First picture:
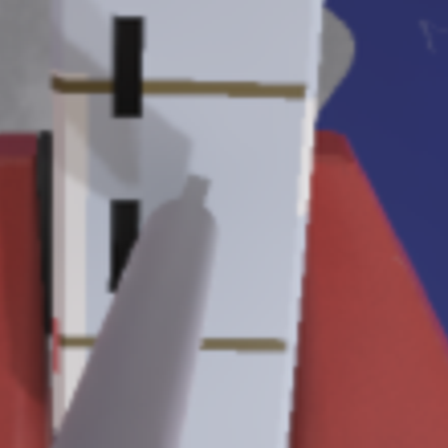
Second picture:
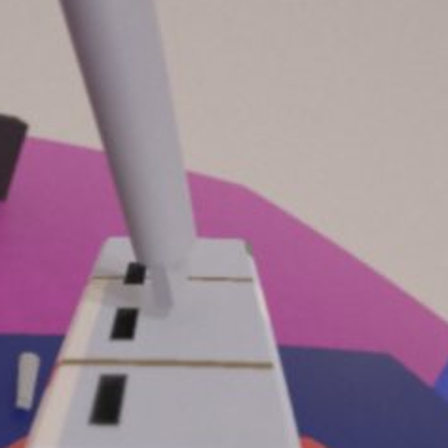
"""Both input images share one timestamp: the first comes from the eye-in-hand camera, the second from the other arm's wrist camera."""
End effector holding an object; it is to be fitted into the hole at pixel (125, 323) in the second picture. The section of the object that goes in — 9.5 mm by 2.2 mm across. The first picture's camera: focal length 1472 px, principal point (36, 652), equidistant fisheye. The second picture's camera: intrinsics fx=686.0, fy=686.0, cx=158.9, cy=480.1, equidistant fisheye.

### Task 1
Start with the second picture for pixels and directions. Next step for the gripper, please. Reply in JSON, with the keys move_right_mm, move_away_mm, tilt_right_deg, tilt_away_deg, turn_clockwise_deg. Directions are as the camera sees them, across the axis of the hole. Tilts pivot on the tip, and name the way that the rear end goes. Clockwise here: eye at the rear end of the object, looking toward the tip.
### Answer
{"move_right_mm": -6.2, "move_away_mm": -4.4, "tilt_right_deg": 12, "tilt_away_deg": 7, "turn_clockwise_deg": -13}
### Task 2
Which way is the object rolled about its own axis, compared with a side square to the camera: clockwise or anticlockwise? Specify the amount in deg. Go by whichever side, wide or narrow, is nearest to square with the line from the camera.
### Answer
19° clockwise
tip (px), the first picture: (187, 215)
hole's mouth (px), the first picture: (124, 246)
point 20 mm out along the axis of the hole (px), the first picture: (129, 337)
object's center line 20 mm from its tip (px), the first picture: (154, 327)
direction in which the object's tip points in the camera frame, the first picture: [0.22, -0.71, 0.67]
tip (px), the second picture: (174, 288)
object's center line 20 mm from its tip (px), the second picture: (140, 137)
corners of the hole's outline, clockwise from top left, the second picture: (116, 307), (139, 307), (134, 340), (108, 340)
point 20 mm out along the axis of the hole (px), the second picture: (121, 160)
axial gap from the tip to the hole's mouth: 2.9 mm
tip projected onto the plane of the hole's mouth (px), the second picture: (174, 309)
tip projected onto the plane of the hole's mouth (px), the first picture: (186, 203)
